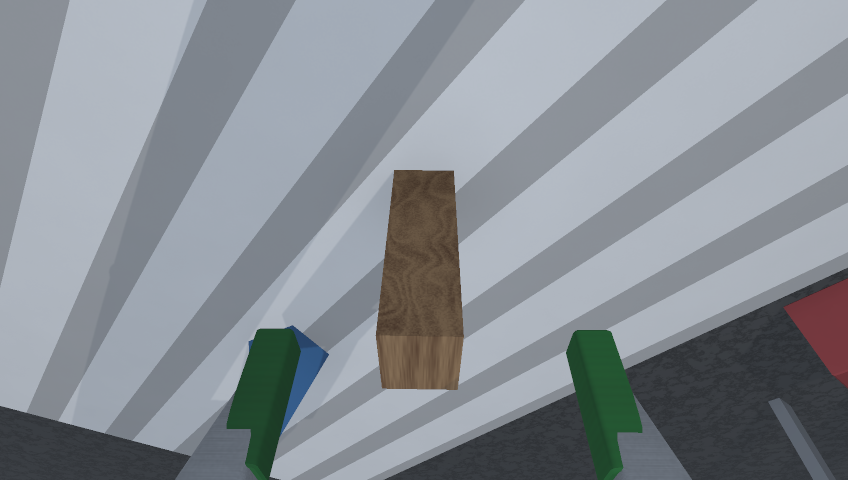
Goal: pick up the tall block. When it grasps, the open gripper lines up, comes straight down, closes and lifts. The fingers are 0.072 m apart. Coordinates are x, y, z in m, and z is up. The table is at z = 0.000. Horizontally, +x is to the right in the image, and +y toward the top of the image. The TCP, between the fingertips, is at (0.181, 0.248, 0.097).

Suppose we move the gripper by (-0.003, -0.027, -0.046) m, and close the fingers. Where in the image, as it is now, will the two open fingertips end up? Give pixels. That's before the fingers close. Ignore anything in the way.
(329, 278) and (517, 278)

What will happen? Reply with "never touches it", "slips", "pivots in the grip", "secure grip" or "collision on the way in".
secure grip

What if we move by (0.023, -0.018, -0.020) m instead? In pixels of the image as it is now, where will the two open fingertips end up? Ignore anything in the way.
(392, 322) and (613, 323)
